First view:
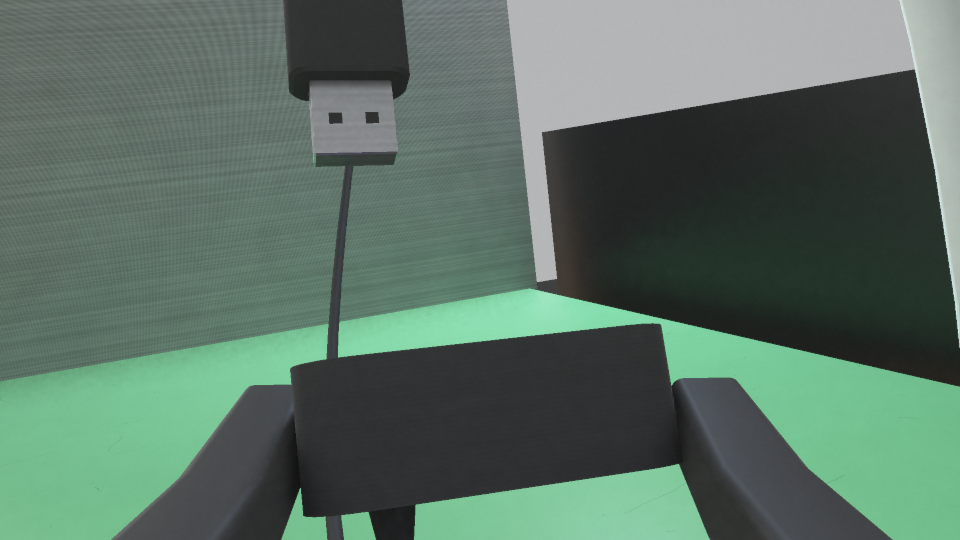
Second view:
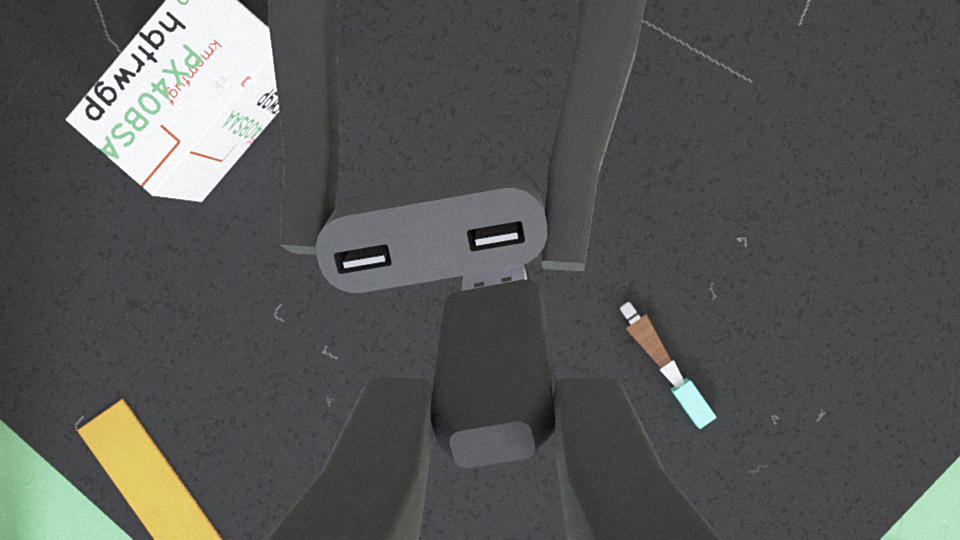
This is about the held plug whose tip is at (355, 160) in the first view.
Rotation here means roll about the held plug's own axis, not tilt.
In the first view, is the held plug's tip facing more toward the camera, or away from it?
toward

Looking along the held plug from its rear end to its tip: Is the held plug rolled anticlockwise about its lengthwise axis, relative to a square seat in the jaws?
yes

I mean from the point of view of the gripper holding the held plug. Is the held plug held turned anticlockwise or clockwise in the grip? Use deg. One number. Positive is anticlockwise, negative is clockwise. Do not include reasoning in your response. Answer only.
12

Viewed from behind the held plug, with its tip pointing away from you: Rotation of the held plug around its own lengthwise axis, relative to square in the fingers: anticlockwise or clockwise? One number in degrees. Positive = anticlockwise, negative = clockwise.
12
